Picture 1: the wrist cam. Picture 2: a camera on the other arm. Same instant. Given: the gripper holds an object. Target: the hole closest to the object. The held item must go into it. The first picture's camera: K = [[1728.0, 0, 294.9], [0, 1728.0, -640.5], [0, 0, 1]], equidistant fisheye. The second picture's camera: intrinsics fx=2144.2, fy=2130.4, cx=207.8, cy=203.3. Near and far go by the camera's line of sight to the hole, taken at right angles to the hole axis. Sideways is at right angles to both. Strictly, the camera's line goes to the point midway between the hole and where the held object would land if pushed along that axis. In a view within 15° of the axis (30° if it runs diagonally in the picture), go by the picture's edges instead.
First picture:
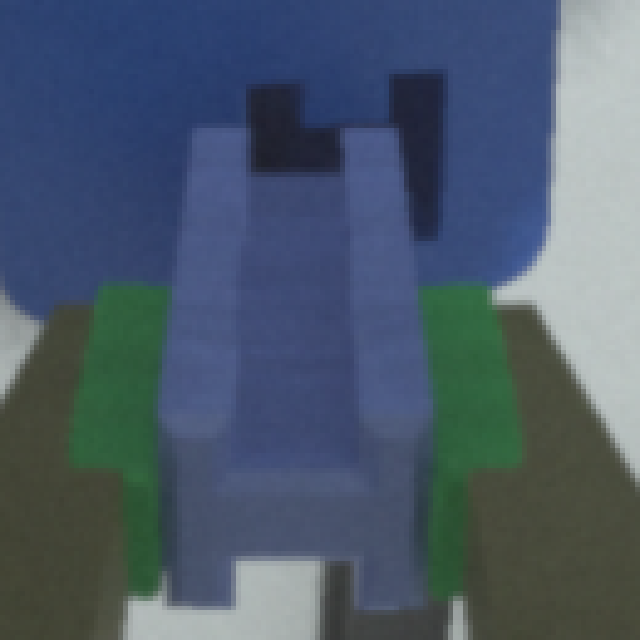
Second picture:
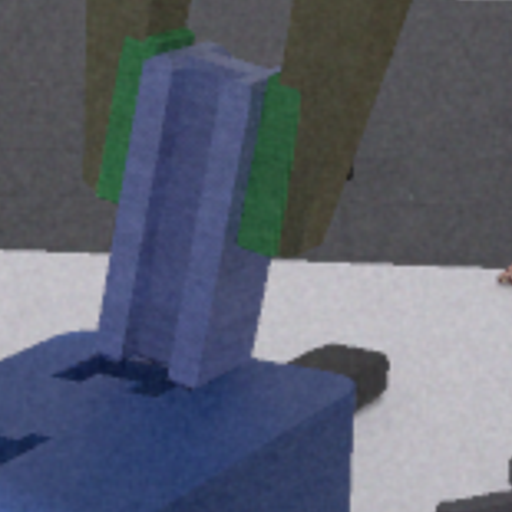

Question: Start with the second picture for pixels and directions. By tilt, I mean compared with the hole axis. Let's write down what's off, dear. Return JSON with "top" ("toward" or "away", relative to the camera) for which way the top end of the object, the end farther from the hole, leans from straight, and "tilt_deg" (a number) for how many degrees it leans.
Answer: {"top": "toward", "tilt_deg": 5}
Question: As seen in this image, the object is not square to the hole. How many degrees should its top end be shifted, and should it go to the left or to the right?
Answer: 9 degrees, to the left
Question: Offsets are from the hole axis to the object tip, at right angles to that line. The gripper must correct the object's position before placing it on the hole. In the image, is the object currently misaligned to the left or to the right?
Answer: To the right
